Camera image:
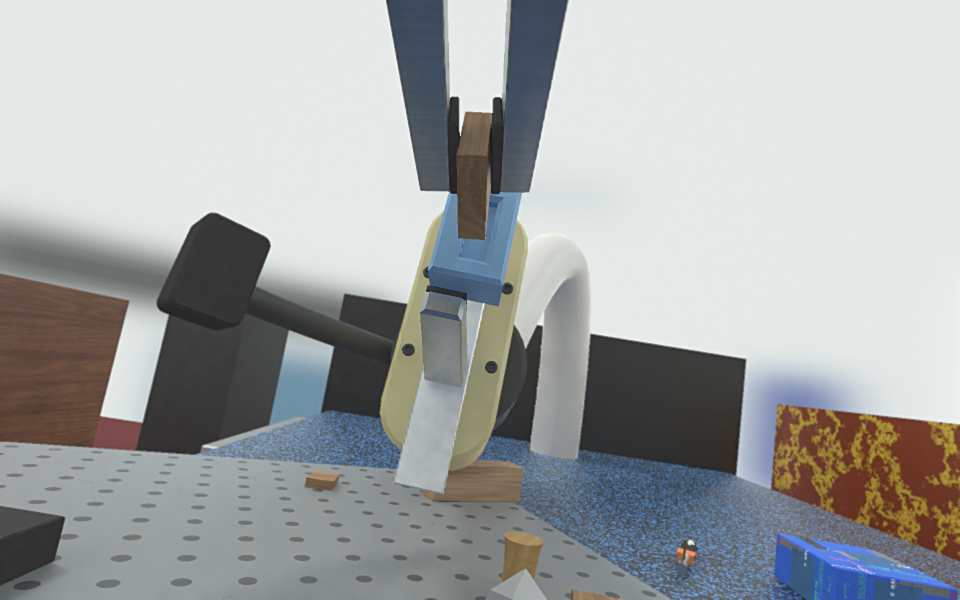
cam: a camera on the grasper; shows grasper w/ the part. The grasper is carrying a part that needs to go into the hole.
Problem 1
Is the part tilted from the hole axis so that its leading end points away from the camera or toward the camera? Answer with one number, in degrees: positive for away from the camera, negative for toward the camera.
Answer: -21.6

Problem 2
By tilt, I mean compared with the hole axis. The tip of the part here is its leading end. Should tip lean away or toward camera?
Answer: away

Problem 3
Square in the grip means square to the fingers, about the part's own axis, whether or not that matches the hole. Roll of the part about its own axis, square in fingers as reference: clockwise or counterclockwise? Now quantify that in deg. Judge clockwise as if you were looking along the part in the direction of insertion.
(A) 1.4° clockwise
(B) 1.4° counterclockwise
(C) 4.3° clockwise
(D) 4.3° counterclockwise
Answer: C

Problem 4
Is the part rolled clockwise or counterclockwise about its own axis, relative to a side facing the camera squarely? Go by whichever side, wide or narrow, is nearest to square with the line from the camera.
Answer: Clockwise

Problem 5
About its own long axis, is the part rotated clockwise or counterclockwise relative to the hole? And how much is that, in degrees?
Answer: Counterclockwise, 6.7°

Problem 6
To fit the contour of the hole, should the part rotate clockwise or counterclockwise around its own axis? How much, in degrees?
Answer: Clockwise, 6.7°

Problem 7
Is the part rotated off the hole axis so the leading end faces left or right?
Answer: Right

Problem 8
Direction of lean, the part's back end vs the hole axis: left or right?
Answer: Left

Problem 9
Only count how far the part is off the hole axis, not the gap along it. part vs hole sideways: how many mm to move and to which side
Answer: 1.3 mm, right

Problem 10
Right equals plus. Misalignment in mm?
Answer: -1.3 mm

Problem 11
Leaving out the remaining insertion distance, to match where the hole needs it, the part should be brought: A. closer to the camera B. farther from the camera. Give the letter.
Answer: B

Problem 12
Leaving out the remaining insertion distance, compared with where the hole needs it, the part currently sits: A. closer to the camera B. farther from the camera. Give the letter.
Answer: A

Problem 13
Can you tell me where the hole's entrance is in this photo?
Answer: x=479, y=226

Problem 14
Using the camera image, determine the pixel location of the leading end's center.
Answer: x=474, y=215

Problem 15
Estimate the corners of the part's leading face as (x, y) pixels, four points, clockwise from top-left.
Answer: x=465, y=193, x=489, y=194, x=485, y=240, x=458, y=238

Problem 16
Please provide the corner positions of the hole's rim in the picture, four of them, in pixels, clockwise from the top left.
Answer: x=473, y=195, x=498, y=200, x=485, y=259, x=459, y=254

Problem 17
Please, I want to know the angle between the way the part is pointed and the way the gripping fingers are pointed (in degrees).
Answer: 0.0°

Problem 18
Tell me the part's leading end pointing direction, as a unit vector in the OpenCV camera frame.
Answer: [-0.02, 0.68, 0.73]

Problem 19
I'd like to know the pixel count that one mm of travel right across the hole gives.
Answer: 3.8

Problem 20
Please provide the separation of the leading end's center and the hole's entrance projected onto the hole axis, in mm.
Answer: 13.7 mm

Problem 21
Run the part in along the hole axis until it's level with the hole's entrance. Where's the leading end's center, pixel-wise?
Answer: x=473, y=243

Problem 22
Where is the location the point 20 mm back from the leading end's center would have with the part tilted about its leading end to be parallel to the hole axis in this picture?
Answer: x=477, y=164
